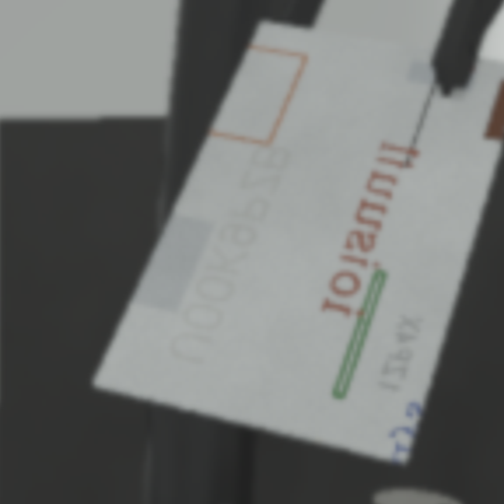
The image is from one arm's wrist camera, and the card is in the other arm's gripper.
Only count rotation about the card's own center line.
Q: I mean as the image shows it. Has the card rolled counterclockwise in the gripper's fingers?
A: No
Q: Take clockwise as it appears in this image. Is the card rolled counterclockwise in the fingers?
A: No
